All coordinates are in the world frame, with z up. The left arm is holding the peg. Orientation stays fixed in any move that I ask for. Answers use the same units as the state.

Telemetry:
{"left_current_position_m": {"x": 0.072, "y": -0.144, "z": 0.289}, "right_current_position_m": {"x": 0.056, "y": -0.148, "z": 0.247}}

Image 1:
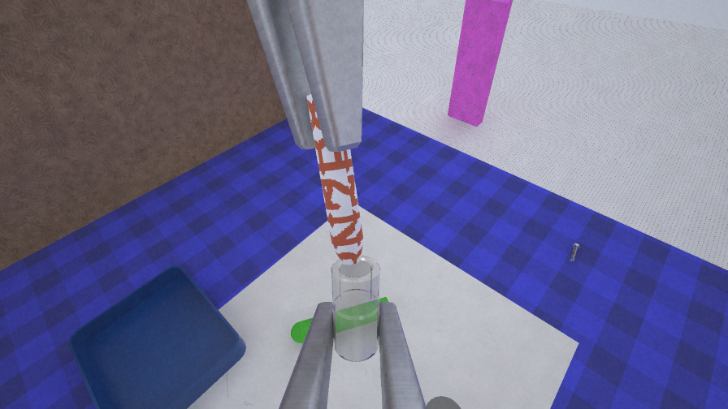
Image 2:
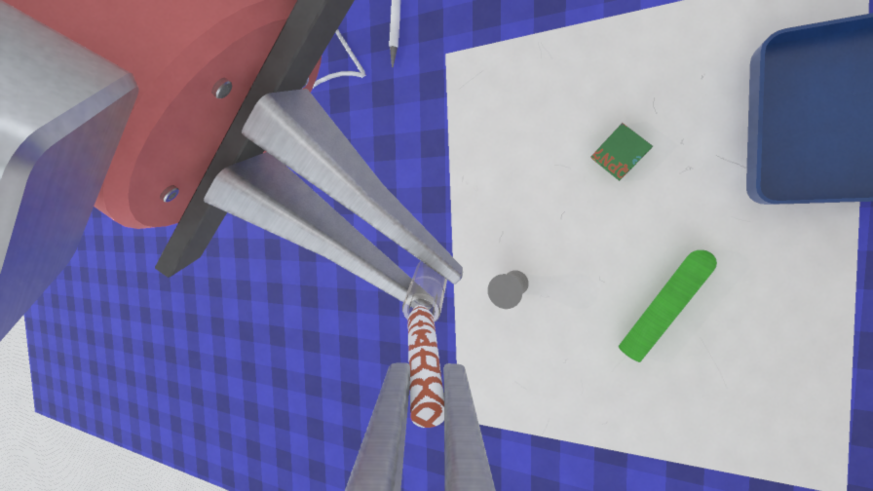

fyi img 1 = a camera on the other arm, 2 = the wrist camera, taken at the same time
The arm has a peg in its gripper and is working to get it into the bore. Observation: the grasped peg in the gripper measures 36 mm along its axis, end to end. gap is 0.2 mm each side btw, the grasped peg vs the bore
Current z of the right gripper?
0.247 m
